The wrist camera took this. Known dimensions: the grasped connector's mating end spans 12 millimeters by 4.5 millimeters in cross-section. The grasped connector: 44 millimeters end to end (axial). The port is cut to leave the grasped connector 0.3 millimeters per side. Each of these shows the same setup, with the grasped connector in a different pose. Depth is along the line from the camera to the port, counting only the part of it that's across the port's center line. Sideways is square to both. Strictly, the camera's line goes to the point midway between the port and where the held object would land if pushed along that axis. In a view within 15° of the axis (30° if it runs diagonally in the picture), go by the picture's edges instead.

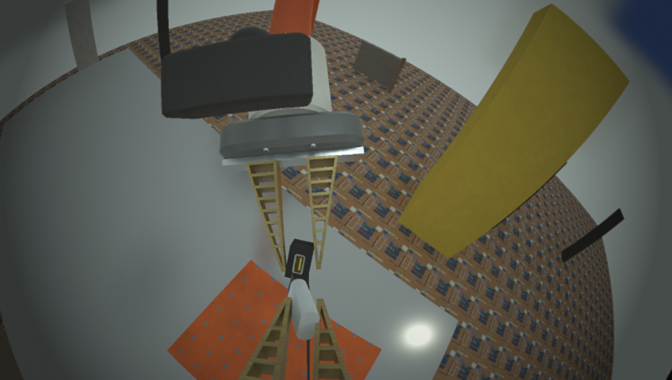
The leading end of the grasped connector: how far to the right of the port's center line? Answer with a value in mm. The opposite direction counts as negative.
1
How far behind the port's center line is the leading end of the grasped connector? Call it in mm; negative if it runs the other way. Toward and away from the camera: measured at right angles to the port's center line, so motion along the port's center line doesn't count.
1
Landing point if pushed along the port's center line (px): (298,266)
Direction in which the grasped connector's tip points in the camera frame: [-0.29, -0.10, 0.95]
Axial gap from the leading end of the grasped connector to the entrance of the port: 27 mm

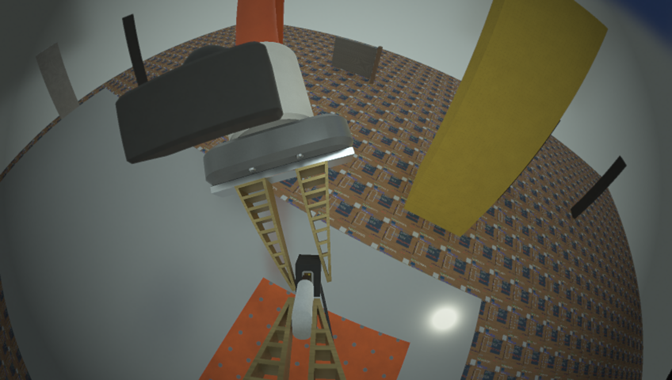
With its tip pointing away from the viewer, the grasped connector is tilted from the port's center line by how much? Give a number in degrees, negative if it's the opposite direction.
-2
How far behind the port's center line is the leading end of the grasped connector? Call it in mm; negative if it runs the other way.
-6
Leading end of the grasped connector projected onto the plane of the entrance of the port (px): (308,273)
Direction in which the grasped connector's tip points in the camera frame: [-0.05, -0.04, 1.00]
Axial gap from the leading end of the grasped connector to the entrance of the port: 17 mm

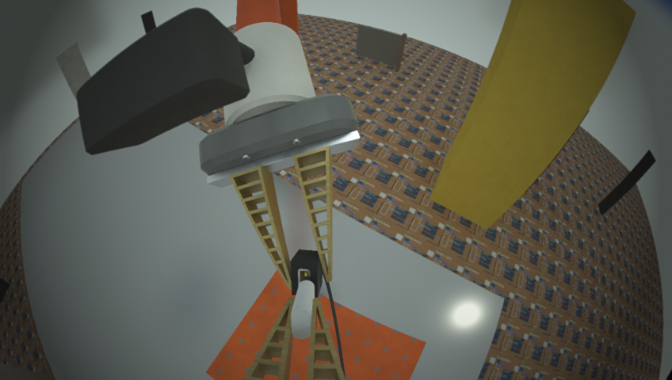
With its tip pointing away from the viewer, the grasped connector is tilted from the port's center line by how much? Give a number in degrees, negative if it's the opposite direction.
5
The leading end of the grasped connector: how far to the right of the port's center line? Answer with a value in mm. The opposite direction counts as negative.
4
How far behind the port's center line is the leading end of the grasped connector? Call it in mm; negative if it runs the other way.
1
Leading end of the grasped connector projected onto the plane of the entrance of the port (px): (309,283)
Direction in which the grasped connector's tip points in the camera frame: [-0.02, -0.01, 1.00]
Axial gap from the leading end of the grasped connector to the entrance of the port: 3 mm
